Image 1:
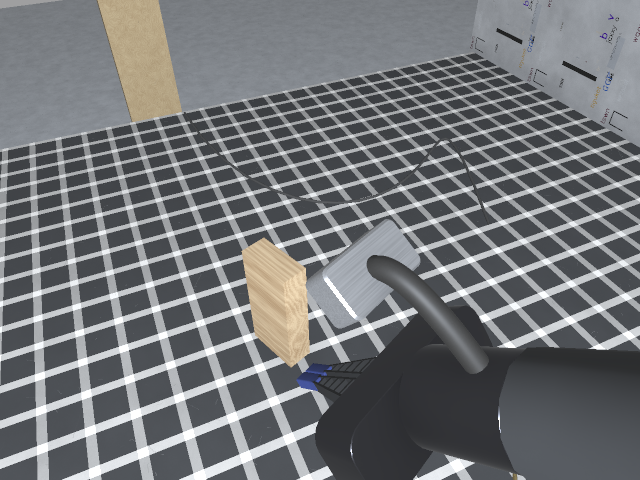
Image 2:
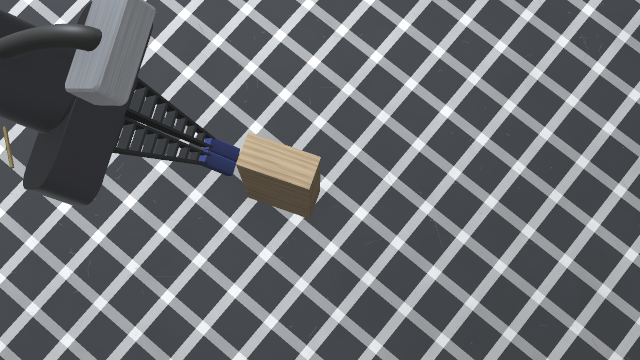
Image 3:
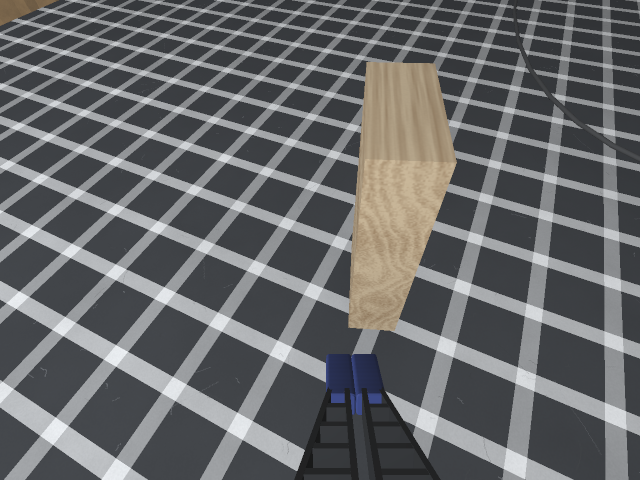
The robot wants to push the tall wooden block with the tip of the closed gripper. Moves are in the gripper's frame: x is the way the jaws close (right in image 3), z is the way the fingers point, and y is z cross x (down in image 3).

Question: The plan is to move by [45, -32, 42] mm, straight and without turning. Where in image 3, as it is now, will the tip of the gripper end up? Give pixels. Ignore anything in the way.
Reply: [430, 263]

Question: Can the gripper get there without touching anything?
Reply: No.
